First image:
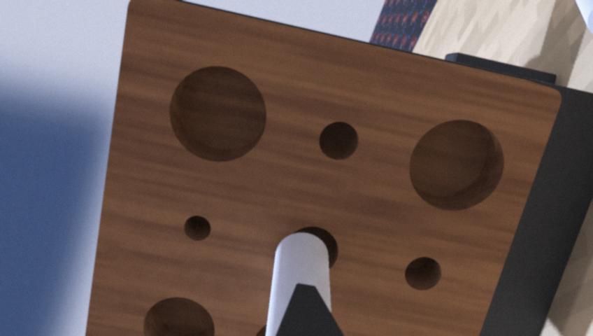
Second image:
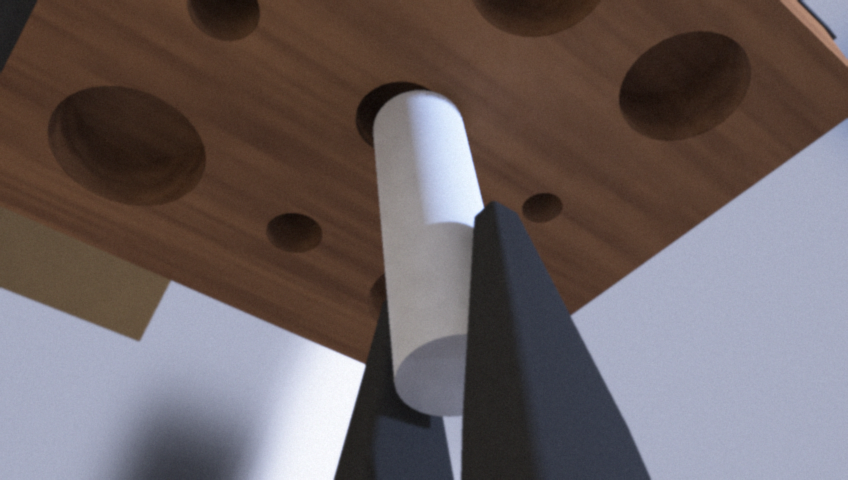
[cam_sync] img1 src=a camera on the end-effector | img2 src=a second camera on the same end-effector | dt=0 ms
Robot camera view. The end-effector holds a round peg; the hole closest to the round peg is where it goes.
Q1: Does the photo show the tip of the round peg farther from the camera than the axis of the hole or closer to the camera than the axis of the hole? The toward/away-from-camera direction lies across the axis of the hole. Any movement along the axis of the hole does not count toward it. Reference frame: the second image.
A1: farther

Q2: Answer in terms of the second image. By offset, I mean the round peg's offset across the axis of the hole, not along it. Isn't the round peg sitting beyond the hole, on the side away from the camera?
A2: Yes

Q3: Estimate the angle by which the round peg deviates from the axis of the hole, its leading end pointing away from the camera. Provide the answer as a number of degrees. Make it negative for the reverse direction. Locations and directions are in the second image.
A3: 4

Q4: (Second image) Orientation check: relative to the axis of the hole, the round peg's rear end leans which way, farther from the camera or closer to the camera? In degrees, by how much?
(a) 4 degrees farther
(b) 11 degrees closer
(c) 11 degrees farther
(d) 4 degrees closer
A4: d

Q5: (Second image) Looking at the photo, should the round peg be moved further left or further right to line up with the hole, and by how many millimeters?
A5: Further left, 3.8 mm

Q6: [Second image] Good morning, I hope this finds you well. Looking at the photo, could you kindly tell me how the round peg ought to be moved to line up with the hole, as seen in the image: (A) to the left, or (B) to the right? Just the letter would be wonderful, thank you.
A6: A

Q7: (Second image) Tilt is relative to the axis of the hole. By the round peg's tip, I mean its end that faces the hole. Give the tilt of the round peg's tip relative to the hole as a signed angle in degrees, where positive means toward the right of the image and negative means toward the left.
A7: -4°
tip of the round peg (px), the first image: [301, 256]
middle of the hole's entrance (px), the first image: [311, 251]
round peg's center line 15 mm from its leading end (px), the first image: [301, 277]
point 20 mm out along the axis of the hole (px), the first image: [313, 274]
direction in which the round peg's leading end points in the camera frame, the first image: [0.03, -0.36, 0.93]
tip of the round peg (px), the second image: [418, 129]
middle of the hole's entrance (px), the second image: [401, 120]
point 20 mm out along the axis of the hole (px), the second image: [402, 176]
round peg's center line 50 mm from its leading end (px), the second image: [442, 281]
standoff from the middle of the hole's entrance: 2.5 mm
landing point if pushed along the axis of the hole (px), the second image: [417, 123]
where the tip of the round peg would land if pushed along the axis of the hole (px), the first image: [301, 253]

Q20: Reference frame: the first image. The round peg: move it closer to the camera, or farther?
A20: Closer

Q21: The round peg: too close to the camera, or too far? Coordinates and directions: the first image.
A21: Too far

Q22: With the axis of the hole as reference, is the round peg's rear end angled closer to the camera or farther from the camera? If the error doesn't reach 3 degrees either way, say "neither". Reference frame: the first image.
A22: farther
